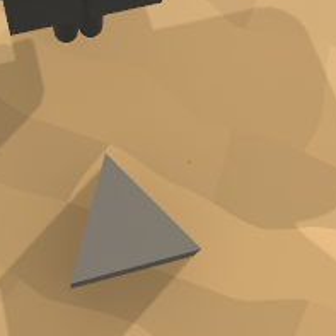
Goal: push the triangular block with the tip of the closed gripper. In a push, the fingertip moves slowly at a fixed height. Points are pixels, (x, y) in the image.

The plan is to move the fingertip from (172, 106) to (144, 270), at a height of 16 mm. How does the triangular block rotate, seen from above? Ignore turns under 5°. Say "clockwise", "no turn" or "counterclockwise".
clockwise
